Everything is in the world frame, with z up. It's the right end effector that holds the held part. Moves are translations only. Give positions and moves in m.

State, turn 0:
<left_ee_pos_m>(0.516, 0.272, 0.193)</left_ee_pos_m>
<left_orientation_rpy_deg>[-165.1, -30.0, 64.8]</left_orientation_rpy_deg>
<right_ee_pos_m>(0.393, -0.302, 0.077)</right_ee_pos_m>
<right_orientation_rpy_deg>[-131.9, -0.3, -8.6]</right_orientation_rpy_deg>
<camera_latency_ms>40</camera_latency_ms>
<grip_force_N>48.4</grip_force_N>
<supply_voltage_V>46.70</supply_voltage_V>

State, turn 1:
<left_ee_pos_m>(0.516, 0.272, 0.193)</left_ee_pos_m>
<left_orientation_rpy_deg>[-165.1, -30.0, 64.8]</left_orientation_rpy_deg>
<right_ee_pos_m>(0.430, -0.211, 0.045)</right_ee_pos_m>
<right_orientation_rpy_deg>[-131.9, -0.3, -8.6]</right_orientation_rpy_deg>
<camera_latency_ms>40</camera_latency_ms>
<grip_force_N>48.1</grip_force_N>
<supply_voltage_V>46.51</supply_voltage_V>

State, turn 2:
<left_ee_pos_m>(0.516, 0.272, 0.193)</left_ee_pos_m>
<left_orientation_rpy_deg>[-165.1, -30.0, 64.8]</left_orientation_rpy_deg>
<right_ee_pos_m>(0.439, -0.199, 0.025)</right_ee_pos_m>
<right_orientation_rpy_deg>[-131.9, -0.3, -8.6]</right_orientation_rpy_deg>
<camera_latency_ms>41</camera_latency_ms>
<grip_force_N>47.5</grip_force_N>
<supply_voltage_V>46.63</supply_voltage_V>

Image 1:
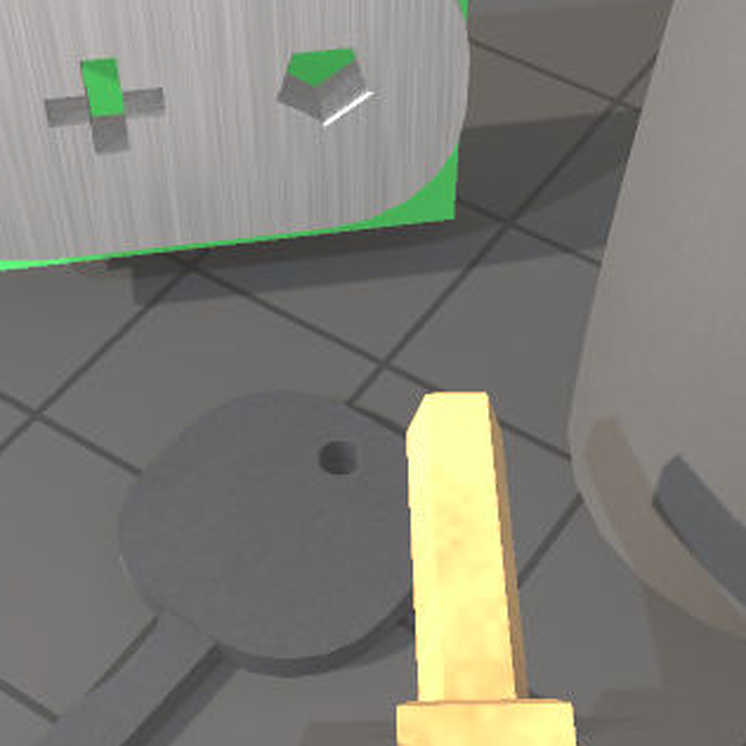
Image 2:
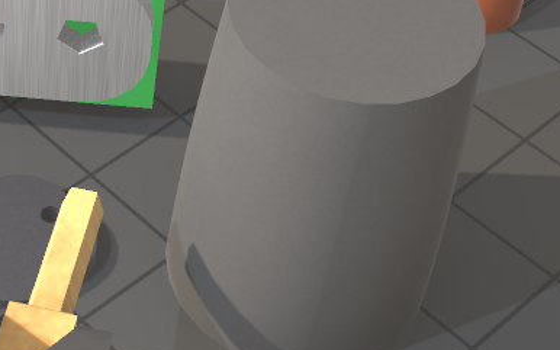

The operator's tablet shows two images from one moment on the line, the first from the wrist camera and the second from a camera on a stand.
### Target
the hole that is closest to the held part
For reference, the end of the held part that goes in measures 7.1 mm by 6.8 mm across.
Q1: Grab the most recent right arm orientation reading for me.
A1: [-131.9, -0.3, -8.6]

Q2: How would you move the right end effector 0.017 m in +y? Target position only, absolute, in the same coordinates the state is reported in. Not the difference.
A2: (0.439, -0.182, 0.025)
